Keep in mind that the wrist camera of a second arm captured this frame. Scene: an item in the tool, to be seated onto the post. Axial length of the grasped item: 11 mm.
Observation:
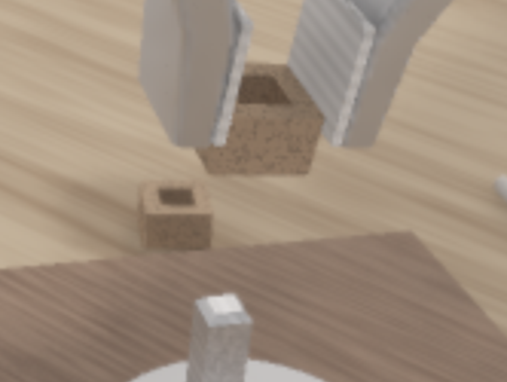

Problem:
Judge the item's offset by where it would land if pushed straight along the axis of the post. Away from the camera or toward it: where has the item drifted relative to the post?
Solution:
Away from it
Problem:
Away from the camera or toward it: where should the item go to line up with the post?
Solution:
Toward it
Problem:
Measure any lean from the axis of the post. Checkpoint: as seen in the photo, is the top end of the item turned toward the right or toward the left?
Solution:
right
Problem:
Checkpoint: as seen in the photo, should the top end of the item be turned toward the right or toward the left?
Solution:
left
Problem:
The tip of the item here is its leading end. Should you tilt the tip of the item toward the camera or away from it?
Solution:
toward
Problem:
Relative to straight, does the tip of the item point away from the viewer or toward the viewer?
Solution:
away
